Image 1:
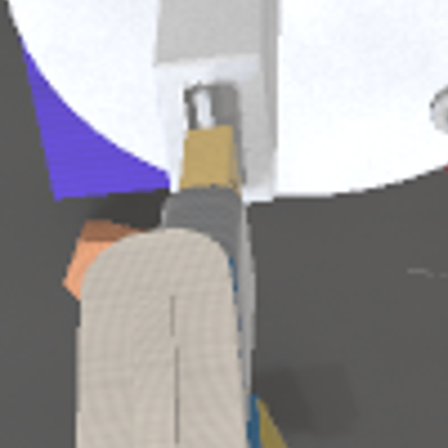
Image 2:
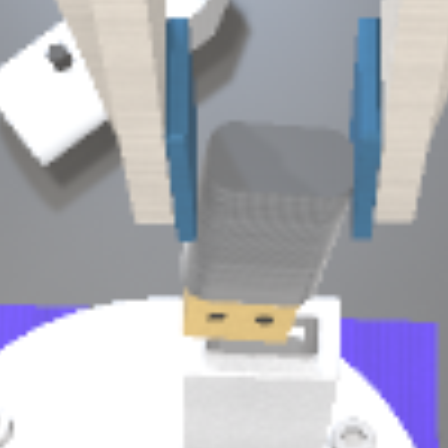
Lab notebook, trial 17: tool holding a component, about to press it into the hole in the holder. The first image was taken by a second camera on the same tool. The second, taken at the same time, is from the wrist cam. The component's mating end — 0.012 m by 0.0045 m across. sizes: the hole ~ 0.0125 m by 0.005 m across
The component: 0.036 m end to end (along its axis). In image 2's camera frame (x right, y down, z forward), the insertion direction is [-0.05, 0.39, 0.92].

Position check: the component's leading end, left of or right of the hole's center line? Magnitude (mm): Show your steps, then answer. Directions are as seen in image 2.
Tip at [233, 322], hole at [262, 334]
Gap along the axis ≈ 2.3 mm
Pushed straight in, it lands at [233, 331]
Its miss has a component of 29.6 px left
Scale that way ≈ 8.8 px/mm
Offset = 29.6 / 8.8 = 3.4 mm
So: left, 3.4 mm

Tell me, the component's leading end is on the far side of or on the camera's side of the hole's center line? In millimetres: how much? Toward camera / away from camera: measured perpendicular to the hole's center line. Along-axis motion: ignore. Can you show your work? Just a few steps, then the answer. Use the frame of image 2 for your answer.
Image 2: tip at [233, 322], hole at [262, 334]
Image 1: tip at [216, 178], hole at [215, 136]
Let g be the gap along the axis, d the offset away from image 2's camera, and s the offset to the right in image 2
s ≈ -3.4 mm
In image 2 it looks 1.0 mm out along the axis: 0.43 g + 0.9 d + 0.02 s = 1.0
In image 1 it looks 4.1 mm out along the axis: 0.6 g + 0.08 d - 0.8 s = 4.1
Solving: g = 2.3 mm, d = 0.1 mm
So: far side, 0.1 mm

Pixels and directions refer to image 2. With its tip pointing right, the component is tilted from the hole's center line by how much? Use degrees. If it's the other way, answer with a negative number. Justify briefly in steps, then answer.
Tip at [233, 322]
30 mm back along its center line: [273, 189]
If it were straight, that would be at [242, 189]
The difference has a component of 30.8 px right
At about 10.28 px/mm, that's 30.8 / 10.28 = 3.0 mm
Its tail end leans asin(3.0 / 30) = 6° that way, so its tip points left
So: -6

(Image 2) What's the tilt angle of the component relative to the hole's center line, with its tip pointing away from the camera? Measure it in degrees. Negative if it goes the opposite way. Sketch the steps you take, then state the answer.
If it were straight, the component would be seen about 26° from end-on
It's seen about 27° from end-on
Its tail end leans 27 - 26 = 1° away from the camera, so its tip points towards the camera
So: -1

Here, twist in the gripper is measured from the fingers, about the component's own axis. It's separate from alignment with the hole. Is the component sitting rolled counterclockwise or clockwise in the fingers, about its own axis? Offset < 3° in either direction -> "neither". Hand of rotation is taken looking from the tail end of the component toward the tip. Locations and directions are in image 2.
neither

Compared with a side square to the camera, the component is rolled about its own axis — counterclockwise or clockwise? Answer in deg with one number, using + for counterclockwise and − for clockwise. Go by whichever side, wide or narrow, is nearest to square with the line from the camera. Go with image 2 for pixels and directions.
15

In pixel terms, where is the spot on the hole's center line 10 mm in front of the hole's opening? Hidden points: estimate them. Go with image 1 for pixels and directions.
[212, 200]

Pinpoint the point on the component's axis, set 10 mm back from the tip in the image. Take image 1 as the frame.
[210, 235]

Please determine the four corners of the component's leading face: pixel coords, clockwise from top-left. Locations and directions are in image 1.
[185, 129], [231, 123], [246, 226], [201, 231]

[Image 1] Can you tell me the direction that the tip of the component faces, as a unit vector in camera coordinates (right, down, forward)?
[0.19, -0.68, 0.71]

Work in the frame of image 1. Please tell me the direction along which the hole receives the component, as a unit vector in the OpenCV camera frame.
[0.16, -0.75, 0.64]

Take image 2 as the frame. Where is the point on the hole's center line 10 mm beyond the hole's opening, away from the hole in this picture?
[266, 295]

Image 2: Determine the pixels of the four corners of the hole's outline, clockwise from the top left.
[208, 312], [318, 316], [317, 356], [206, 352]

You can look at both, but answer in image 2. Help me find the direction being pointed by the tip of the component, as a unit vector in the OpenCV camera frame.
[-0.15, 0.39, 0.91]

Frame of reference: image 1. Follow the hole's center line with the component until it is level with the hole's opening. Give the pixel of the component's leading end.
[216, 164]

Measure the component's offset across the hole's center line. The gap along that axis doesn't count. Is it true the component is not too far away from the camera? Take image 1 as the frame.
No

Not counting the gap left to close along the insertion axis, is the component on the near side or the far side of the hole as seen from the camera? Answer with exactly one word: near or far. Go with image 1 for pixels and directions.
far
